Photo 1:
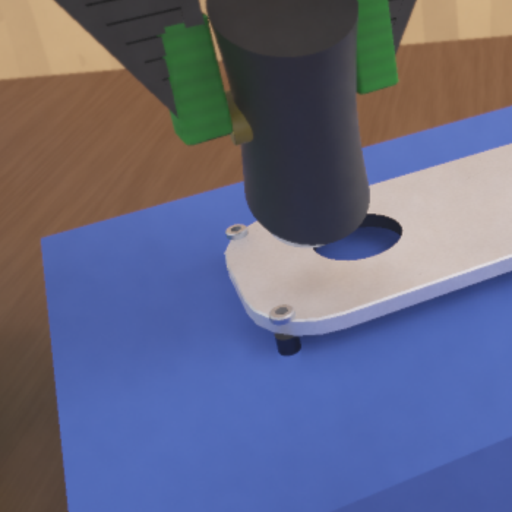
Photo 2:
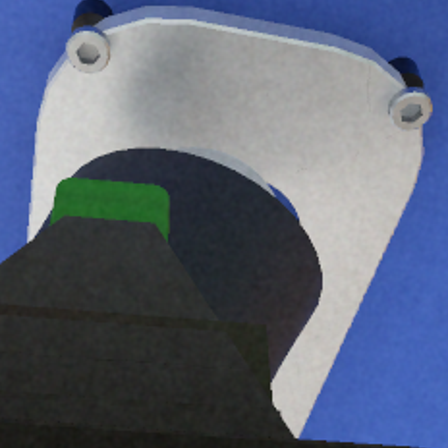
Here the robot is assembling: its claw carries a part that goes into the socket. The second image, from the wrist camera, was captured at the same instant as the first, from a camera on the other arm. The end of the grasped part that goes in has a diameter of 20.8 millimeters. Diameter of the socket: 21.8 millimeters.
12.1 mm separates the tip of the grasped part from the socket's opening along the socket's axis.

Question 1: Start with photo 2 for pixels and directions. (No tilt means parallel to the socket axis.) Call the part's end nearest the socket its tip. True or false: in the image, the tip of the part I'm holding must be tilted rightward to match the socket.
False
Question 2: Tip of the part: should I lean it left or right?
Left.
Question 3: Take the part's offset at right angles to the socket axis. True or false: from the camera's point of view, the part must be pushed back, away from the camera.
True
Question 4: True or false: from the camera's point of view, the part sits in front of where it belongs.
True
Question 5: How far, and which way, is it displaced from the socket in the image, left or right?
2.5 mm left
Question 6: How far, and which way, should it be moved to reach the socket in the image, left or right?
2.5 mm right
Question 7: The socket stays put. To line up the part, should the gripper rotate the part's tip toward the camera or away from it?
Rotate the tip 7.0° toward the camera.
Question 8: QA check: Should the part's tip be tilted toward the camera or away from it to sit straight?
The tip should be tilted 7.0° toward the camera.
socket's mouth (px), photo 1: (357, 236)
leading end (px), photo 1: (310, 214)
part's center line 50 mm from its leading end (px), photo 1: (284, 26)
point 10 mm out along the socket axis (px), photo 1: (350, 198)
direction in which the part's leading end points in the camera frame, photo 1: [0.00, 0.70, 0.71]
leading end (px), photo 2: (206, 221)
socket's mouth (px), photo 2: (225, 238)
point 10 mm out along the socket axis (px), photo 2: (227, 284)
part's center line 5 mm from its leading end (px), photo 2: (194, 241)
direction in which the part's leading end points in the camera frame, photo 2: [0.33, -0.64, 0.70]
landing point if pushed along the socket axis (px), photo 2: (205, 166)
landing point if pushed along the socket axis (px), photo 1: (319, 260)
